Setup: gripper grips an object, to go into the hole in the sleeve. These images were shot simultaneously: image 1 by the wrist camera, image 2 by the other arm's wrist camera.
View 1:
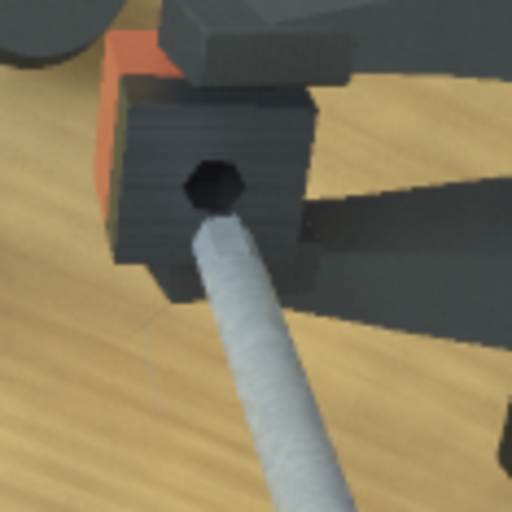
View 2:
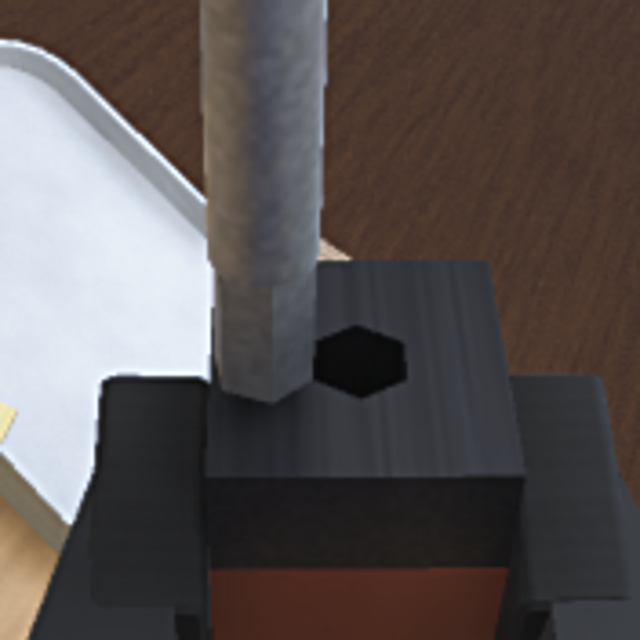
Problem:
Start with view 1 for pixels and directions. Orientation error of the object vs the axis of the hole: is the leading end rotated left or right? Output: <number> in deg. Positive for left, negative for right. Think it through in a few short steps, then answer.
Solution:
Leading end at (221, 238)
50 mm back along its center line: (309, 489)
If it were straight, that would be at (309, 489)
The difference has a component of 0.0 px right
At about 11.43 px/mm, that's 0.0 / 11.43 = 0.0 mm
Its back end leans asin(0.0 / 50) = 0° that way
Final answer: 0

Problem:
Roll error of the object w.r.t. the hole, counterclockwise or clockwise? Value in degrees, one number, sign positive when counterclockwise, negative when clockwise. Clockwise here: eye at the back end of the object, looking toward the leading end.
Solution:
9

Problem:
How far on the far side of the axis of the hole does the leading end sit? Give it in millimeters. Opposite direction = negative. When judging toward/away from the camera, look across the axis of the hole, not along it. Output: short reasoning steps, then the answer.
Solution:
View 1: leading end at (221, 238), hole at (214, 186)
View 2: leading end at (263, 371), hole at (359, 361)
Let g be the gap along the axis, d the offset away from view 1's camera, and s the offset to the right in view 1
s ≈ -1.1 mm
In view 1 it looks 5.8 mm out along the axis: 0.45 g + 0.89 d + 0.01 s = 5.8
In view 2 it looks -1.0 mm out along the axis: 0.72 g - 0.33 d - 0.61 s = -1.0
Solving: g = 0.5 mm, d = 6.3 mm
Final answer: 6.3

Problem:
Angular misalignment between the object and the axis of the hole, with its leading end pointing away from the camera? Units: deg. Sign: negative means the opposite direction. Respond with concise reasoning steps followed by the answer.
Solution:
Leading end at (221, 238)
50 mm back along its center line: (309, 489)
If it were straight, that would be at (309, 489)
The difference has a component of 0.0 px away from the camera
At about 8.96 px/mm, that's 0.0 / 8.96 = 0.0 mm
Its back end leans asin(0.0 / 50) = 0° that way
Final answer: 0
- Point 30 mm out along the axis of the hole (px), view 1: (261, 317)
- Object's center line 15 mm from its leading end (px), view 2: (263, 184)
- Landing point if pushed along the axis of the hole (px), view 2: (263, 376)
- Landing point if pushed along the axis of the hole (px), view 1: (221, 236)

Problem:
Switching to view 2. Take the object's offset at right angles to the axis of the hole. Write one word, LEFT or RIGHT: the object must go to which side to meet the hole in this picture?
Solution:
RIGHT
